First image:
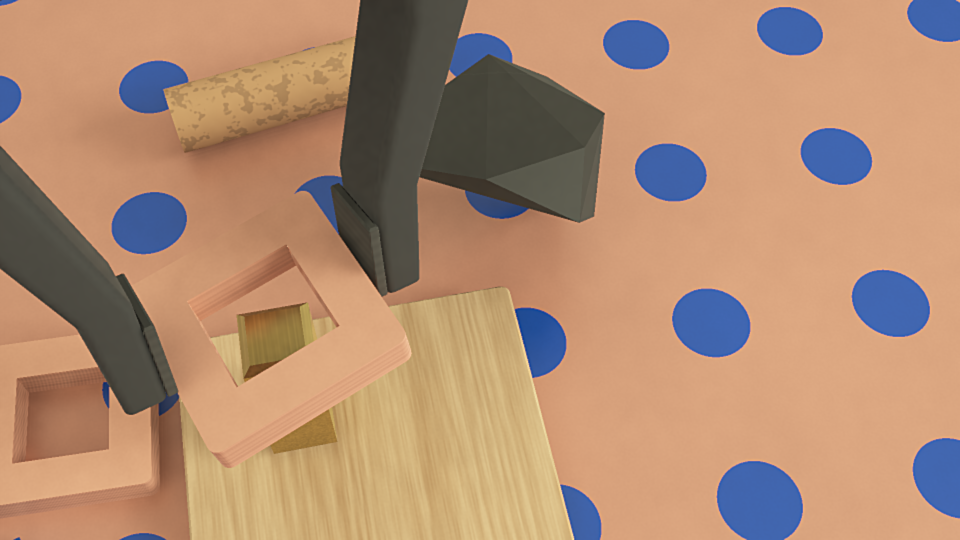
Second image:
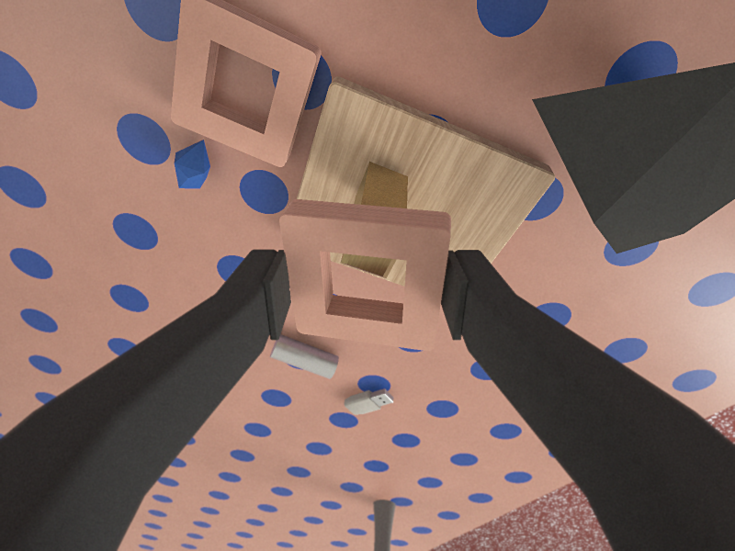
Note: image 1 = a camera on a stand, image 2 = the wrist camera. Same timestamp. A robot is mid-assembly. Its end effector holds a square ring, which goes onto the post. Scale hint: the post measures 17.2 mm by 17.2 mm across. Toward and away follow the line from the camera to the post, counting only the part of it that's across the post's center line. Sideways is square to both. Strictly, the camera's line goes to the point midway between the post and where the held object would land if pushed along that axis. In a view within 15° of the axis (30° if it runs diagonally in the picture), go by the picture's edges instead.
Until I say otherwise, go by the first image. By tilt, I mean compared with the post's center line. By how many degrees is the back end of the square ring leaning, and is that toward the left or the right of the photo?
6°, toward the left.

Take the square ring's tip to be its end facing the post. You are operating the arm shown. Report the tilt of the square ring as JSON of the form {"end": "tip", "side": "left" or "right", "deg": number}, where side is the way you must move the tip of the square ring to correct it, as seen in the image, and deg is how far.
{"end": "tip", "side": "left", "deg": 6}

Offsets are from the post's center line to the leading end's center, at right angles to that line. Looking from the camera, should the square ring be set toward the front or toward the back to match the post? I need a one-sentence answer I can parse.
It should be set toward the back.

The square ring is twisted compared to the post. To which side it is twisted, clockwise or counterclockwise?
Counterclockwise

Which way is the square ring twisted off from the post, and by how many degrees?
Counterclockwise, 21°

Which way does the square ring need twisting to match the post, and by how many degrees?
Clockwise, 21°
